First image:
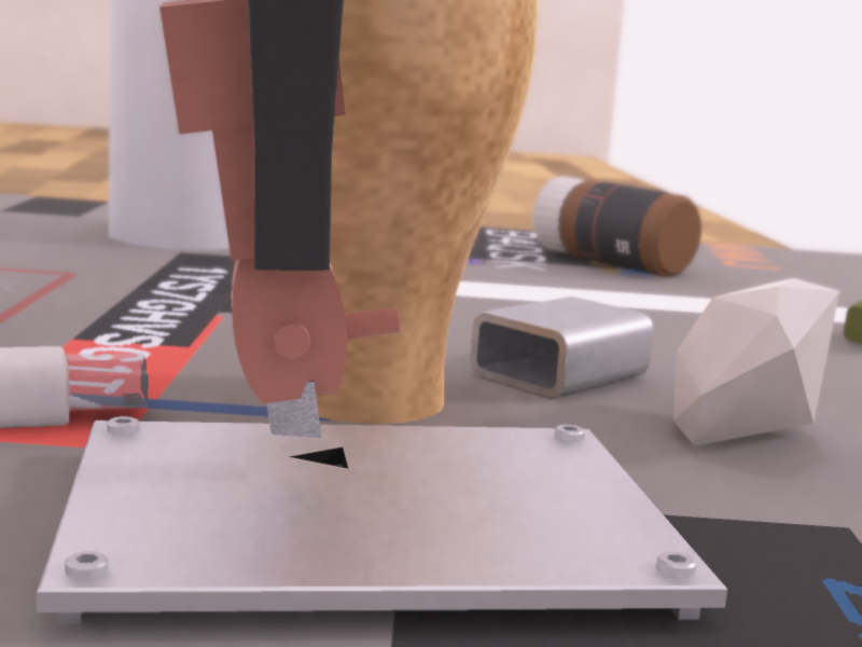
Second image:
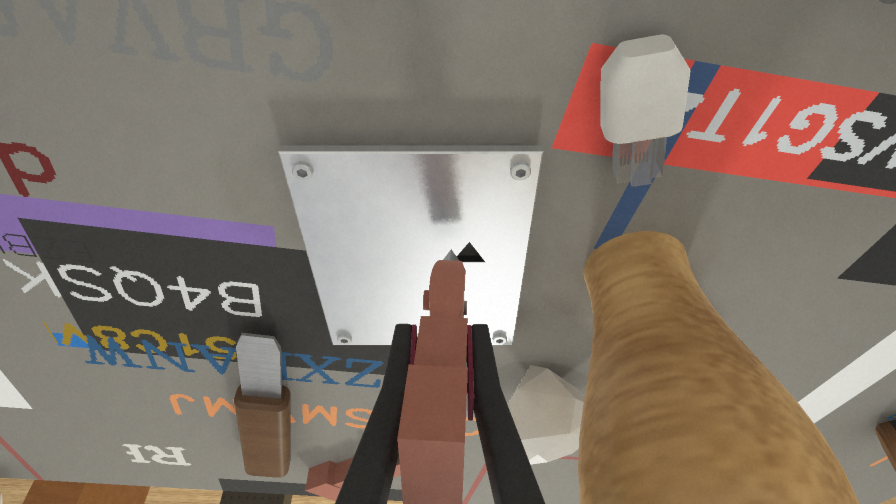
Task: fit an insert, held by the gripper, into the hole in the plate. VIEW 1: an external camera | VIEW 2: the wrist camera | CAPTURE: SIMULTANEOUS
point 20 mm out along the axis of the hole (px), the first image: (332,341)
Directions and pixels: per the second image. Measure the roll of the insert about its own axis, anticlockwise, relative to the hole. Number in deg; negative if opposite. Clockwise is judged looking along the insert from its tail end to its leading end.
0
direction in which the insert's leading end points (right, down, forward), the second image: [0.06, -0.61, 0.79]
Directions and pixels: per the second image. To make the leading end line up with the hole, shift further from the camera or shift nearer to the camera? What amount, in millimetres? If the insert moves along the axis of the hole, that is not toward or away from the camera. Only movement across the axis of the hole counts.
4.6 mm further
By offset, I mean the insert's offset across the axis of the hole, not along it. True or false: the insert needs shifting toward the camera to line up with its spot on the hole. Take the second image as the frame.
False
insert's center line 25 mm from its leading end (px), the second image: (445,321)
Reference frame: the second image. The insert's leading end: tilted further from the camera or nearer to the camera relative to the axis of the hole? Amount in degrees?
10° further
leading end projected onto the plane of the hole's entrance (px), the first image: (301,468)
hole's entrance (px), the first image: (326,457)
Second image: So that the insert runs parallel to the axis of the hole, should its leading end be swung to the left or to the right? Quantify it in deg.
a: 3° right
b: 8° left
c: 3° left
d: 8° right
c
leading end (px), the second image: (451,261)
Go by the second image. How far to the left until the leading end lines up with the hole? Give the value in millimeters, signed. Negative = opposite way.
-5.5
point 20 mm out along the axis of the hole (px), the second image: (470,307)
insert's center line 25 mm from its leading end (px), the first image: (283,282)
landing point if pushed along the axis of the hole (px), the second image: (450,246)
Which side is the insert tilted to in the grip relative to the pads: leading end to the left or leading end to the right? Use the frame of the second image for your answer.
right
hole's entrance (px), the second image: (468,255)
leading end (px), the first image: (303,430)
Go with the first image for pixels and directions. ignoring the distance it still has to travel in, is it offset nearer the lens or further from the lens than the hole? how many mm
nearer the lens, 5.9 mm
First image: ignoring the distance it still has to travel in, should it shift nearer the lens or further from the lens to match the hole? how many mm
further from the lens, 5.9 mm
